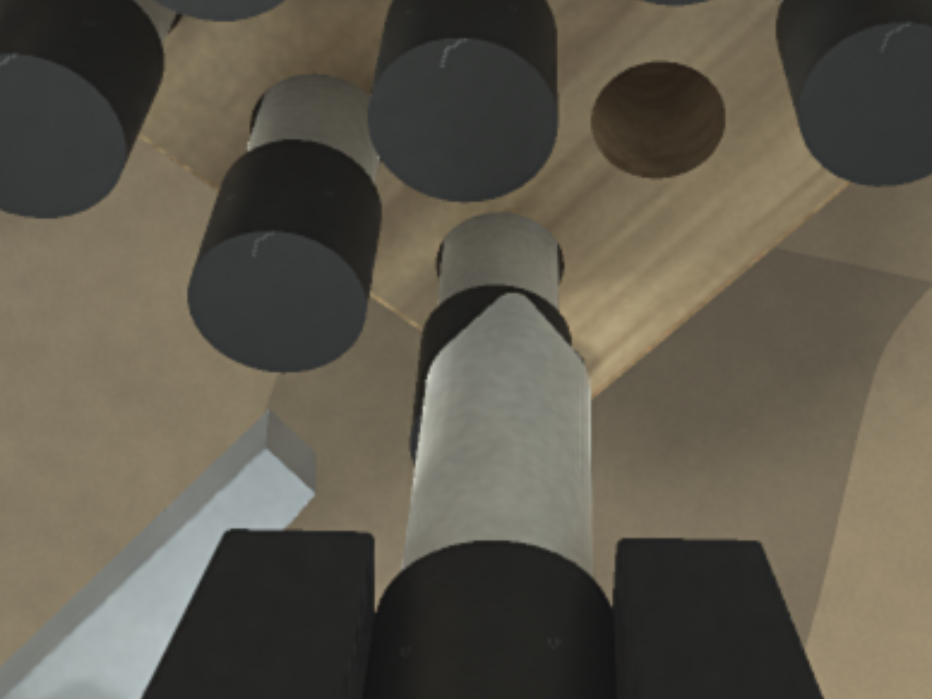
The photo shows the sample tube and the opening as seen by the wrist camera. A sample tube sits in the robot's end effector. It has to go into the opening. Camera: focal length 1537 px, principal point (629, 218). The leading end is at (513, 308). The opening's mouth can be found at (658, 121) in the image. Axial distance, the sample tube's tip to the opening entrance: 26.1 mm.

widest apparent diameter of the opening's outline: 135 px
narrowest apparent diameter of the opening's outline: 116 px
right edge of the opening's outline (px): (725, 118)
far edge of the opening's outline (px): (659, 178)
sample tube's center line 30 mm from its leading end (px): (493, 647)
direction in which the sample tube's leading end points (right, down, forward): [-0.03, -0.51, 0.86]
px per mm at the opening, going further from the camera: 10.7
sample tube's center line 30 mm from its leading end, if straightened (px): (501, 668)
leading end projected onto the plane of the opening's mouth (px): (519, 113)
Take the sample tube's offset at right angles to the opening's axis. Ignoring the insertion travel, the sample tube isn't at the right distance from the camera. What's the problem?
It's too close to the camera.
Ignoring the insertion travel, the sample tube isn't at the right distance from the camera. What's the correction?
Move it farther from the camera.
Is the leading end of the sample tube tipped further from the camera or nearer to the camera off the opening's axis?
further
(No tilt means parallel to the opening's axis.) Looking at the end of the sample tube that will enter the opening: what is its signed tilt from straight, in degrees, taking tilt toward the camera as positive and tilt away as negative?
-3.0°
